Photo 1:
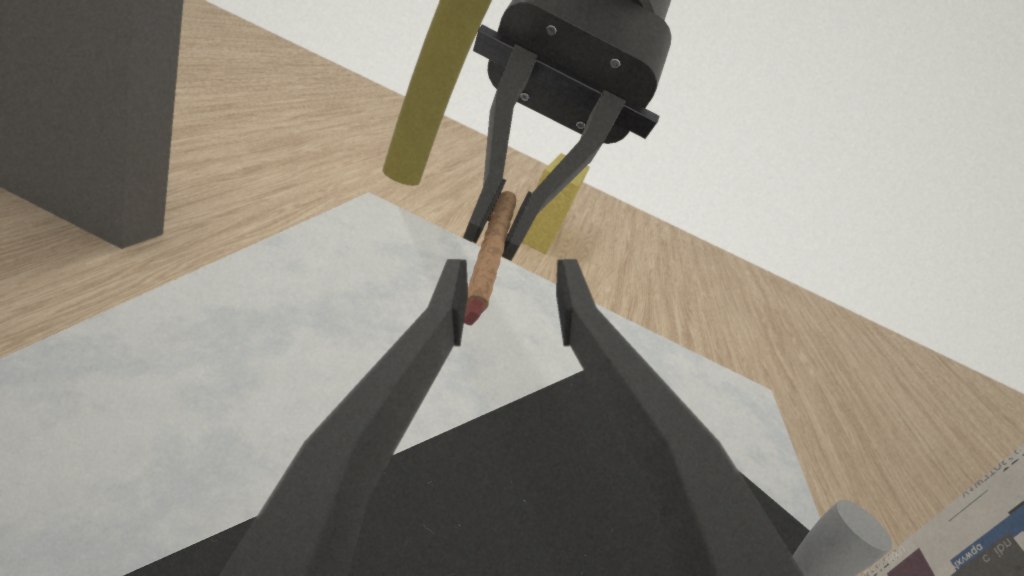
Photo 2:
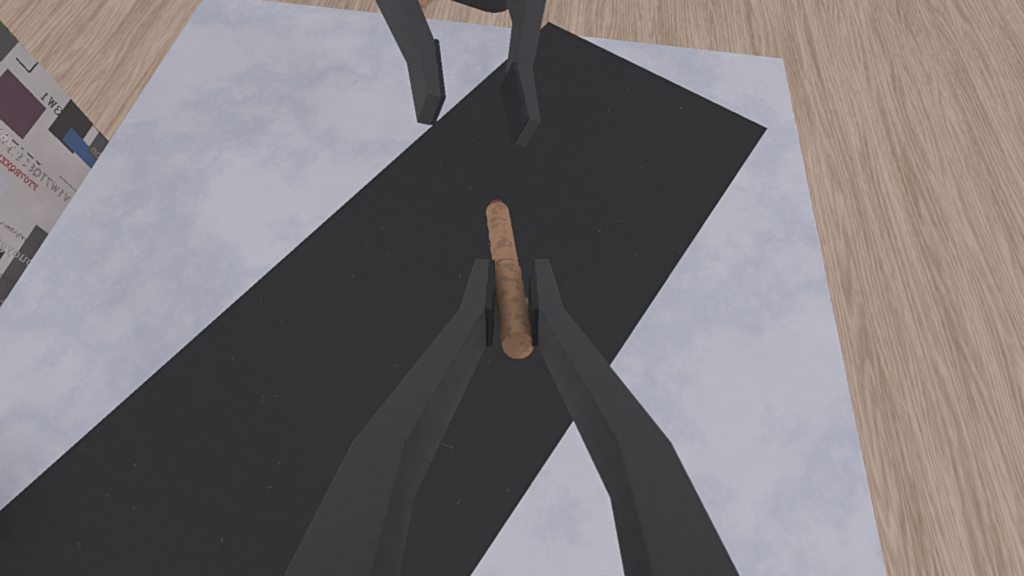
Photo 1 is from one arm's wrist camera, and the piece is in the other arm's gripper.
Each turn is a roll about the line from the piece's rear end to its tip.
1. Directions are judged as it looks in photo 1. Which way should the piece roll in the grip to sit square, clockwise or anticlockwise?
Anticlockwise
